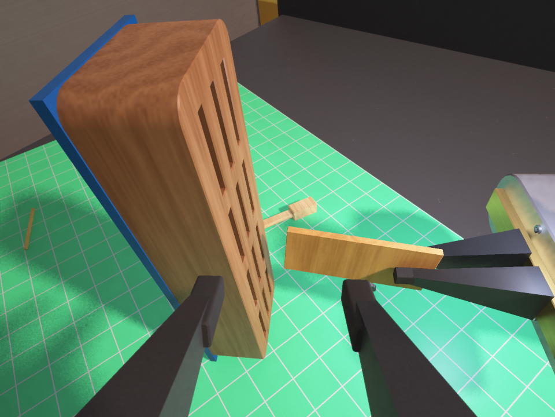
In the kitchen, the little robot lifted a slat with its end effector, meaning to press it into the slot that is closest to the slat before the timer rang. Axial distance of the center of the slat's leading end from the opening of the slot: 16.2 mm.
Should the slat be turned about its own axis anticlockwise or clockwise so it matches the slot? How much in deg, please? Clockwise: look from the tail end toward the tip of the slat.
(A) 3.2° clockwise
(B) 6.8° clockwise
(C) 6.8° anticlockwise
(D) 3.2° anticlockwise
D
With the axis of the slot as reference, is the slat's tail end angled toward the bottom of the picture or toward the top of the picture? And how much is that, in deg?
down, 6.6°
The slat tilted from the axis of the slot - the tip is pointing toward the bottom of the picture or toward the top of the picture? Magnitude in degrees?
up, 6.6°
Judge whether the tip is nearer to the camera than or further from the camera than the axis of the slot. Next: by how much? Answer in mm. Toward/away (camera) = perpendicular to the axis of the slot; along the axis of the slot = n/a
Unclear from this view: probably between 13.0 mm nearer and 1.0 mm further. A closer look or another angle would help.
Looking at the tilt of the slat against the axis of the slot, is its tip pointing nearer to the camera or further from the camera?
nearer
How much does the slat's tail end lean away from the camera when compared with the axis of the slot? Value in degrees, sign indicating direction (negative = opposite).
3.3
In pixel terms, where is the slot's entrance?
(260, 243)
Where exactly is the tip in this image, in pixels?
(285, 248)
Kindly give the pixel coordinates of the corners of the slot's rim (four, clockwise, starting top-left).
(257, 221), (264, 257), (263, 264), (256, 228)
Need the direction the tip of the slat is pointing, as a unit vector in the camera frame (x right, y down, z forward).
[-0.99, -0.14, 0.09]
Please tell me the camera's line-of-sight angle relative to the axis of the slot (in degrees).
79.4°
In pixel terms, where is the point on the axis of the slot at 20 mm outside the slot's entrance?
(292, 245)
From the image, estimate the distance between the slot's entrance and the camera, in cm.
21.5 cm
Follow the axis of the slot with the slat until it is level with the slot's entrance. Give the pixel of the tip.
(260, 247)
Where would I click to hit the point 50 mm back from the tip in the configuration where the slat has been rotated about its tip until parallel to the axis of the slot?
(368, 251)
